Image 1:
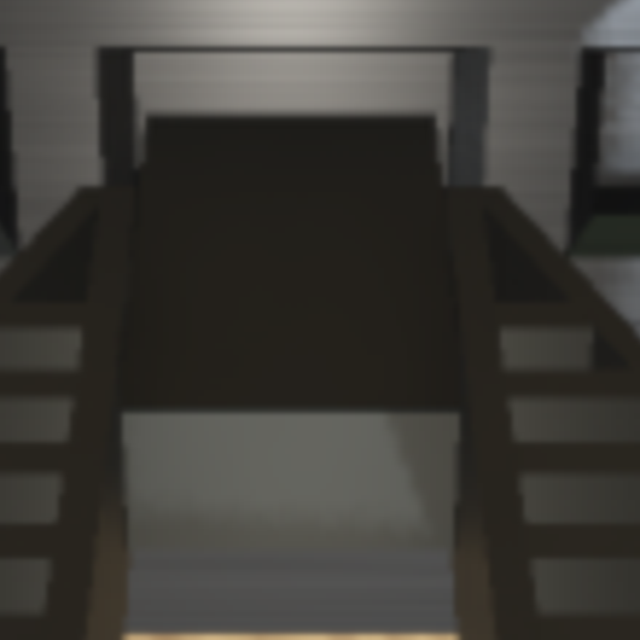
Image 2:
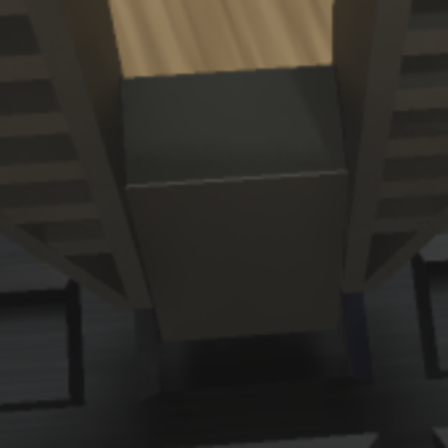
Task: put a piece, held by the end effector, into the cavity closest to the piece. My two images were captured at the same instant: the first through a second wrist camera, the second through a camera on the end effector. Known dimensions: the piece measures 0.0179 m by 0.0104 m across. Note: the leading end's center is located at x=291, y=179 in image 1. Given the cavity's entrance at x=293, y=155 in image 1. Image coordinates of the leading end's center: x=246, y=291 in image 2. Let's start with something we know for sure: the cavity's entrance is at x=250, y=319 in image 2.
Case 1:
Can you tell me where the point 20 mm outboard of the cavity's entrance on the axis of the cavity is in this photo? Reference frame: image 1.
x=293, y=377
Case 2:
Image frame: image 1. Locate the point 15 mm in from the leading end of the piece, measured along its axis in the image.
x=290, y=347
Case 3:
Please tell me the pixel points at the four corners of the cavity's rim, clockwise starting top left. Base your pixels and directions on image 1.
x=127, y=71, x=458, y=71, x=451, y=235, x=134, y=235
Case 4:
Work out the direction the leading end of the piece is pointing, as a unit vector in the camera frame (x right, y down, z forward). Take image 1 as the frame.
[0.00, -0.49, 0.87]
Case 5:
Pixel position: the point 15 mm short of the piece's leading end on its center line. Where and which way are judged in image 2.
x=239, y=202
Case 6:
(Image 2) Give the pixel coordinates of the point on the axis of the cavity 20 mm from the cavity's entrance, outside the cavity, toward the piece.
x=240, y=204
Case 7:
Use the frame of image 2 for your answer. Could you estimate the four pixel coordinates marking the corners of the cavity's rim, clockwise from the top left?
x=150, y=271, x=340, y=257, x=353, y=368, x=156, y=383
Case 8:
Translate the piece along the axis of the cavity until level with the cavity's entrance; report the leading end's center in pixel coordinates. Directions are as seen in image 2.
x=248, y=310
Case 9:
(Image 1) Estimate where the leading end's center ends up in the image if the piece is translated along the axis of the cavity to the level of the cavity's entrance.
x=291, y=141
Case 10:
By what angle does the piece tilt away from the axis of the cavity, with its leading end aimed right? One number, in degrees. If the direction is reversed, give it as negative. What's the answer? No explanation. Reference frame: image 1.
0.0
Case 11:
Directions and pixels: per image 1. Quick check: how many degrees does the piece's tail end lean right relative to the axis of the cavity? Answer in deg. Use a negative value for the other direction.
0.0
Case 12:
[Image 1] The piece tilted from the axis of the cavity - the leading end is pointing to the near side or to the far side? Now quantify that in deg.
0.0°
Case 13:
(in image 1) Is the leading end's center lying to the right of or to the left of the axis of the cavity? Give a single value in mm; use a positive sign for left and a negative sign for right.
0
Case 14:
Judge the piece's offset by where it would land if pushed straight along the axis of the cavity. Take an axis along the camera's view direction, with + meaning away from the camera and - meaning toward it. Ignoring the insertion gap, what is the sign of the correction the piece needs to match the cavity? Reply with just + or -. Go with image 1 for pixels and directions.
+
